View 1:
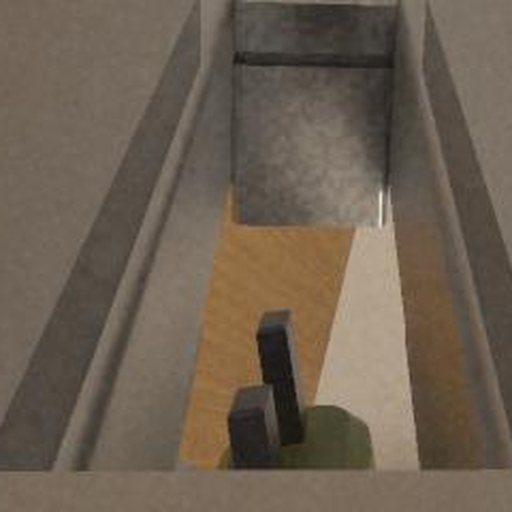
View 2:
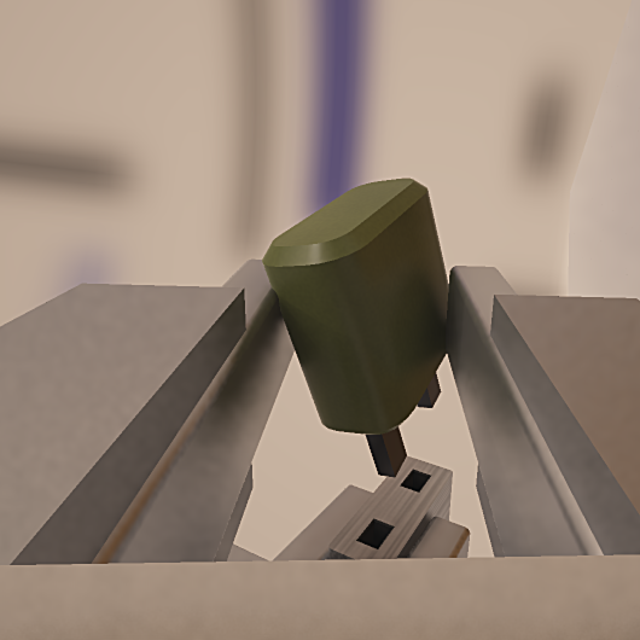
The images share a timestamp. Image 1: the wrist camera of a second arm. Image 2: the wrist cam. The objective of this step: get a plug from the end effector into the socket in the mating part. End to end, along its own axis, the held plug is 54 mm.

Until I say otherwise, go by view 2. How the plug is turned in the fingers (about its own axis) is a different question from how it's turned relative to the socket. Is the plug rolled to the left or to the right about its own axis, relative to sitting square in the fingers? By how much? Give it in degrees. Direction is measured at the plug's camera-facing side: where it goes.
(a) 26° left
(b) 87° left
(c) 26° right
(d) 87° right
a

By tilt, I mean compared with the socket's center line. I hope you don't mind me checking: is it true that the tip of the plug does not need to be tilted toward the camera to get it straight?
No

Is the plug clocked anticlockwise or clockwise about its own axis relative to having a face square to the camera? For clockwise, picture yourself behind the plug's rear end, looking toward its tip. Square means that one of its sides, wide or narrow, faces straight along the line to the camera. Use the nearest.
clockwise

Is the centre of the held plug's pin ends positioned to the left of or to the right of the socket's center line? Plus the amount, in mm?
2.9 mm right

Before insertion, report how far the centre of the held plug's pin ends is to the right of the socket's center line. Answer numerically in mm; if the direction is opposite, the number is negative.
2.9

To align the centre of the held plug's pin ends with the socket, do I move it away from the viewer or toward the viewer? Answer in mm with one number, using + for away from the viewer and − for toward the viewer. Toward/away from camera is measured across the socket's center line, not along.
6.2
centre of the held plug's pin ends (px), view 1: (262, 354)
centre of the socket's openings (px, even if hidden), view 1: (312, 142)
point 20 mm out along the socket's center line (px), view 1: (308, 293)
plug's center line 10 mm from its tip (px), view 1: (275, 436)
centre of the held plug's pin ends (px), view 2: (413, 431)
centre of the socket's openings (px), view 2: (397, 505)
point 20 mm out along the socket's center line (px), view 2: (400, 436)
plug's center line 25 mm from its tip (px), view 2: (386, 339)
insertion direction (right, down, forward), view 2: [-0.05, 0.96, 0.28]
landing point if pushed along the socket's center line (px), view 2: (408, 523)
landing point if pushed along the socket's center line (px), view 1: (266, 157)
